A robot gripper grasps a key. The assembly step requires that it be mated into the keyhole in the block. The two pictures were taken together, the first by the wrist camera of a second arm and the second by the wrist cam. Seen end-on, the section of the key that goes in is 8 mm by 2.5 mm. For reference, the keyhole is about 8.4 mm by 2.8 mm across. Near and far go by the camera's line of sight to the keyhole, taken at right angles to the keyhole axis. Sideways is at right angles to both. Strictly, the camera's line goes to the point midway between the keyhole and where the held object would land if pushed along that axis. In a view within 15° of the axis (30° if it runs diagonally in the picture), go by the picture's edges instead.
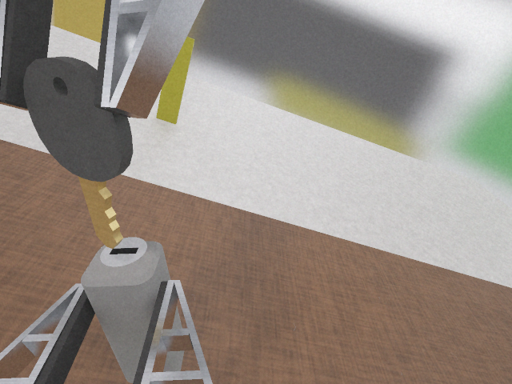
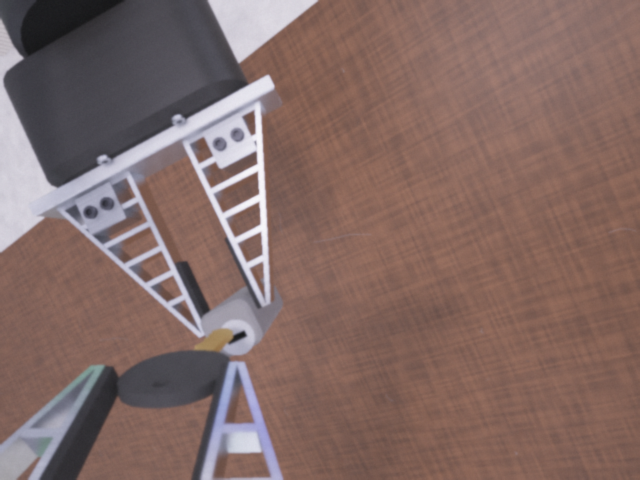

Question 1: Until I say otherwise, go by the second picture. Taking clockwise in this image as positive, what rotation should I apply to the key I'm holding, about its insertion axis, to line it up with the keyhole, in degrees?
-25°
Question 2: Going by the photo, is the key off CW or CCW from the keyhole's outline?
It's off 25° CW.
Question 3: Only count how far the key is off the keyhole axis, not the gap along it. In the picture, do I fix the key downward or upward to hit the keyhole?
Fix it downward in the picture.
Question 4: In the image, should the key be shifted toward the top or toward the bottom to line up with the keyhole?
Toward the bottom
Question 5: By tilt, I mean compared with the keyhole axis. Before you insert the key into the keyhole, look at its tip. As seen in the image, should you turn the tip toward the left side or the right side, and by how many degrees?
The left side, 3 degrees
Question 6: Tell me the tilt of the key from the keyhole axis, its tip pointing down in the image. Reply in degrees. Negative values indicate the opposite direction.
-1
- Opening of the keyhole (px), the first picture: (124, 251)
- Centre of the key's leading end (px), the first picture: (112, 245)
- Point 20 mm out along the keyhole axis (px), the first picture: (106, 197)
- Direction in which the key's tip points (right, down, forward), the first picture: [-0.04, 0.85, 0.52]
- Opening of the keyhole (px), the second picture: (236, 337)
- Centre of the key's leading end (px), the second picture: (225, 331)
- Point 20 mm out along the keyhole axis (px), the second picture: (219, 356)
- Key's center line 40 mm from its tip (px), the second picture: (170, 382)
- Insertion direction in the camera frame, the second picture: [0.05, -0.09, 1.00]
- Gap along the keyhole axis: 7 mm
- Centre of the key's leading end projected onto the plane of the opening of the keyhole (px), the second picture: (230, 326)
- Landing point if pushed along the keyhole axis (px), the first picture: (118, 262)
